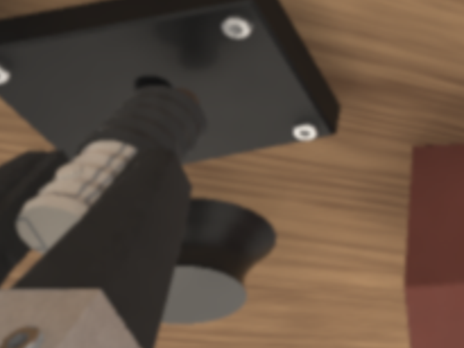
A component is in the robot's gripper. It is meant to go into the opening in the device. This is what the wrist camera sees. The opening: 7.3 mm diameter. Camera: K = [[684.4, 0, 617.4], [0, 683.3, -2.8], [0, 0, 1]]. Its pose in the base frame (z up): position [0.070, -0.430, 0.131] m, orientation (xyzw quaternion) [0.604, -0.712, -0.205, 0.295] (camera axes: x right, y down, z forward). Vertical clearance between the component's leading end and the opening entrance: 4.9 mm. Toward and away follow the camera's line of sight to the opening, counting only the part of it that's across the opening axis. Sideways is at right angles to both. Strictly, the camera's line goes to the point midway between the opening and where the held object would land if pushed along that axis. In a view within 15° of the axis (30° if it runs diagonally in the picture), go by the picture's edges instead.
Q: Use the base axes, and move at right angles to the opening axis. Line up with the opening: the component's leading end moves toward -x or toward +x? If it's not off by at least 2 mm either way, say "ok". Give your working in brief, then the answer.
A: Move to the right ≈ -6.5 mm, along [-0.65, -0.76, 0.00]
Move further from the camera ≈ 4.2 mm, along [-0.76, 0.65, 0.00]
x: -6.5 × -0.65 + 4.2 × -0.76 = 1.0 mm
=> ok
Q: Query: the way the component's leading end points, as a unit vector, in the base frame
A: [-0.27, -0.12, -0.96]
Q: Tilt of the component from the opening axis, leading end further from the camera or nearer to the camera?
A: Further
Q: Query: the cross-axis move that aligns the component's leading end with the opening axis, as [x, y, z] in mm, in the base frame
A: [1.0, 7.7, 0.0]
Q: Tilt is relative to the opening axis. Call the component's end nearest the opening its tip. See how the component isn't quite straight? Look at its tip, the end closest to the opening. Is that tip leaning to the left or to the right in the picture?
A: Right
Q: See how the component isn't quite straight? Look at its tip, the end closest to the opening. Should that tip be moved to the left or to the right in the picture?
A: Left
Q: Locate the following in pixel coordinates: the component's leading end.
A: (183, 100)
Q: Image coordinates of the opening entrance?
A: (153, 87)
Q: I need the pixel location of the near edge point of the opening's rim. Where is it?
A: (157, 77)
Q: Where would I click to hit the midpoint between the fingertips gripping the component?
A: (113, 167)
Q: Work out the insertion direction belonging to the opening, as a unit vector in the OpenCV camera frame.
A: [-0.17, -0.65, 0.74]
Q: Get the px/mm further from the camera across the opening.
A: 2.9
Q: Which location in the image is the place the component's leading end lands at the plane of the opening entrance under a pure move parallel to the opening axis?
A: (190, 83)
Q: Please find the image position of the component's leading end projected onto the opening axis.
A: (145, 104)
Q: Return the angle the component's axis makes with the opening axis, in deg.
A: 17 deg
